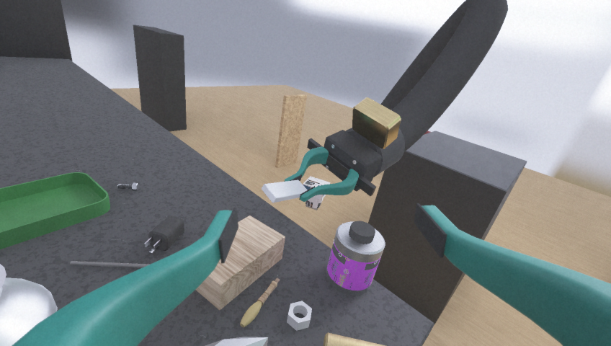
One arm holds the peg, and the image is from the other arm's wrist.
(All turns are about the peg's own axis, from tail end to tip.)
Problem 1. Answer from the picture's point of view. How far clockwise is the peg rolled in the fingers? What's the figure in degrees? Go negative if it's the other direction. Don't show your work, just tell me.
7

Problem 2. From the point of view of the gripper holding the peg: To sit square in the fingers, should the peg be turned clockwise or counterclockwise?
clockwise

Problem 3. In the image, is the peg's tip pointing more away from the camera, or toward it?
toward
